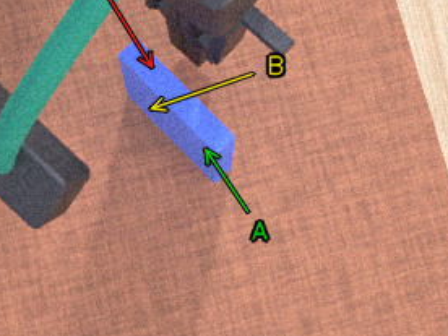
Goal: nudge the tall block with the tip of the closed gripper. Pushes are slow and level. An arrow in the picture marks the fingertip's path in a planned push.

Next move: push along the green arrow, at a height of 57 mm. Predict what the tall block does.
It slides along with almost no turn.

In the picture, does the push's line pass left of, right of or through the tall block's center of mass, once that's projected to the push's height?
Through it

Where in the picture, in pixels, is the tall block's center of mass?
(177, 114)

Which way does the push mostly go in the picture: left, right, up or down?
up
